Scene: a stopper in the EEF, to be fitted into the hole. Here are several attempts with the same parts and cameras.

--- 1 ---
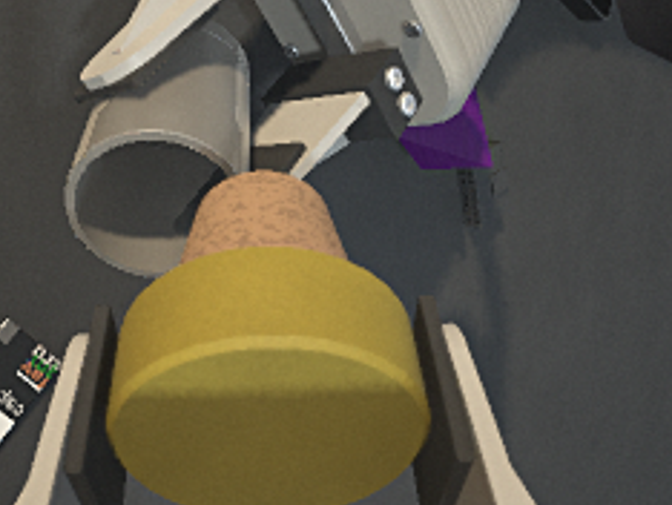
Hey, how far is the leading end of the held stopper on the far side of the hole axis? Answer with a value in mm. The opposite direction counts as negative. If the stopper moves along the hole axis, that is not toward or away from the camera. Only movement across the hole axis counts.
-2.4
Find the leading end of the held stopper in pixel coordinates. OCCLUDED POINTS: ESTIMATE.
(262, 226)
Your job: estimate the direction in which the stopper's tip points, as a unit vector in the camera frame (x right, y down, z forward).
[-0.03, -0.66, 0.75]
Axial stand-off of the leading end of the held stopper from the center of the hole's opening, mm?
5.3 mm

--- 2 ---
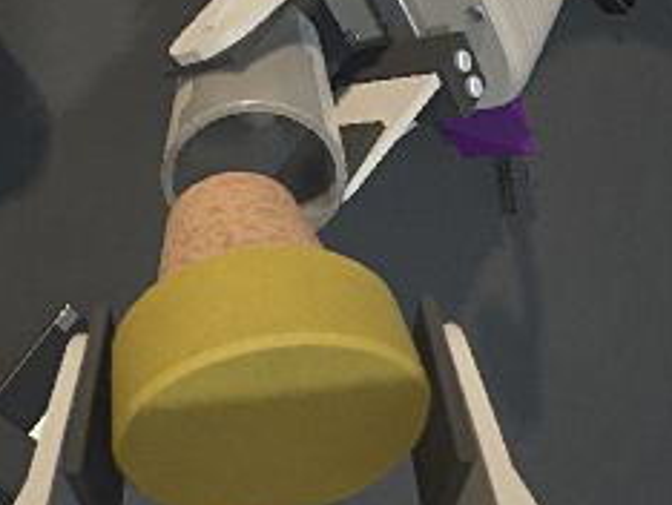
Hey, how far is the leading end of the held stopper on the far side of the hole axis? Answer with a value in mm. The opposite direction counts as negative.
2.5
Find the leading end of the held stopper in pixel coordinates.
(233, 227)
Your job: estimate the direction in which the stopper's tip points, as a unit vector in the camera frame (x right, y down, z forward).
[-0.16, -0.65, 0.74]
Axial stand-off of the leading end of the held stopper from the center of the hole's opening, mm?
10.0 mm

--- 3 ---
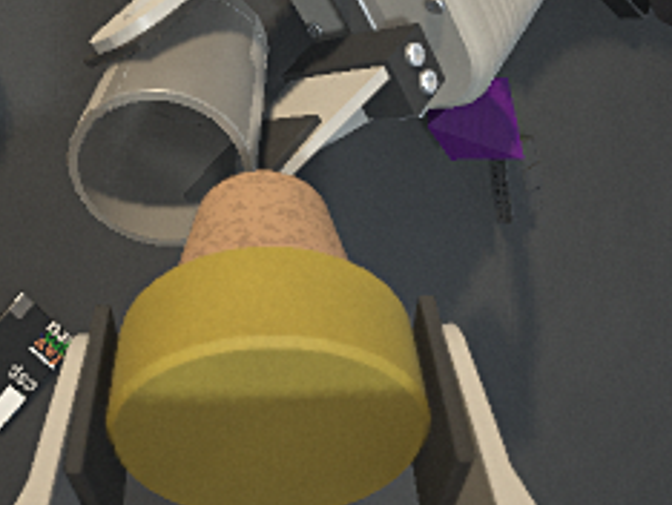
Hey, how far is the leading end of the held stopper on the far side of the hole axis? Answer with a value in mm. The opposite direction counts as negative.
2.7
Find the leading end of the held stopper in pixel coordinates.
(262, 226)
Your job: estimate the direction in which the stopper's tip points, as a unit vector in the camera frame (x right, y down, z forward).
[-0.03, -0.66, 0.75]
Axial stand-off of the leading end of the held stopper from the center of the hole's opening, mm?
6.3 mm

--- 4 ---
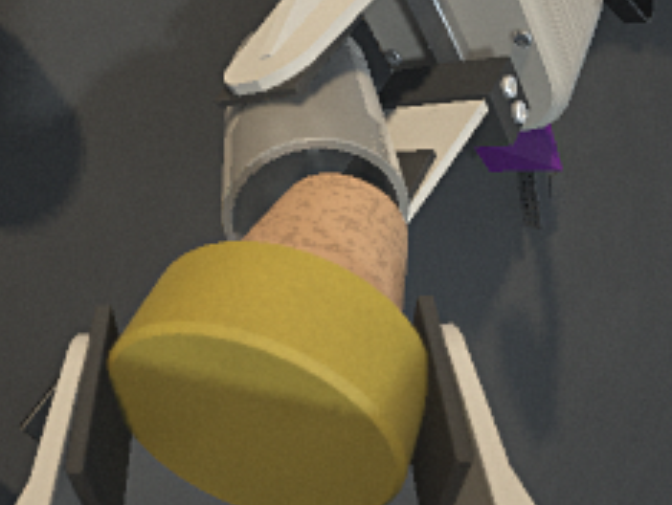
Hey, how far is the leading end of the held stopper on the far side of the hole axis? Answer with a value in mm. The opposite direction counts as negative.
-1.0
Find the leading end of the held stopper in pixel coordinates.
(342, 230)
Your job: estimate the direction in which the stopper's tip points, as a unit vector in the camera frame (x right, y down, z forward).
[0.34, -0.63, 0.70]
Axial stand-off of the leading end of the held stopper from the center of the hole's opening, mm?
5.4 mm

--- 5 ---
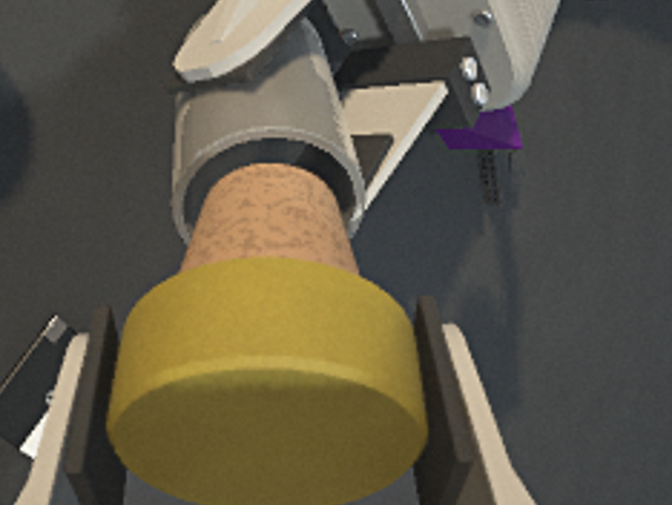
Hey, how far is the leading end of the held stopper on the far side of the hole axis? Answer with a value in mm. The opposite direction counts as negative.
0.0
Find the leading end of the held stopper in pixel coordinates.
(270, 216)
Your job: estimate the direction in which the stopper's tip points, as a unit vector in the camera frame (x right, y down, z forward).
[0.01, -0.72, 0.69]
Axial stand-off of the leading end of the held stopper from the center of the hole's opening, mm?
1.9 mm
